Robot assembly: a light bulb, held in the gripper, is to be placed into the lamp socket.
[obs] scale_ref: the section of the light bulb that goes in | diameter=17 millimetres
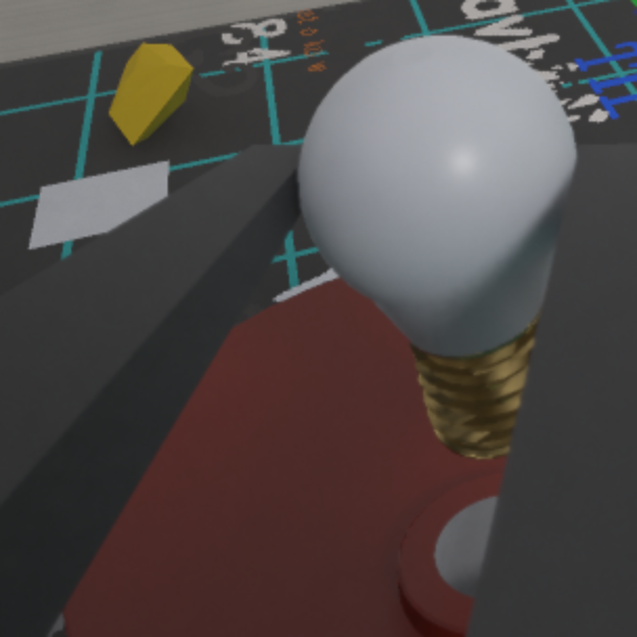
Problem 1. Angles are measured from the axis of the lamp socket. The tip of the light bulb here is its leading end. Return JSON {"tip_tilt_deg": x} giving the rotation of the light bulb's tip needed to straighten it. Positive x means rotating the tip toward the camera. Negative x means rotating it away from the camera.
{"tip_tilt_deg": 8}
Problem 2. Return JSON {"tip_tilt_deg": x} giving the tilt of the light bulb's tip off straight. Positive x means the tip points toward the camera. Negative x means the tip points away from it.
{"tip_tilt_deg": -8}
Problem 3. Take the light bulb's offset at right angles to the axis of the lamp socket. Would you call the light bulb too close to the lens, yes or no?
No
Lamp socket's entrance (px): [504, 544]
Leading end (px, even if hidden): [499, 408]
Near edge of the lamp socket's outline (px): [507, 599]
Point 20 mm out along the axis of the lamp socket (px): [498, 412]
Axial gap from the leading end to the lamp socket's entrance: 19.8 mm
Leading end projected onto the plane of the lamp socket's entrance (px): [505, 538]
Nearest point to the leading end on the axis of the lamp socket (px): [498, 414]
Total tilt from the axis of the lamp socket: 11°
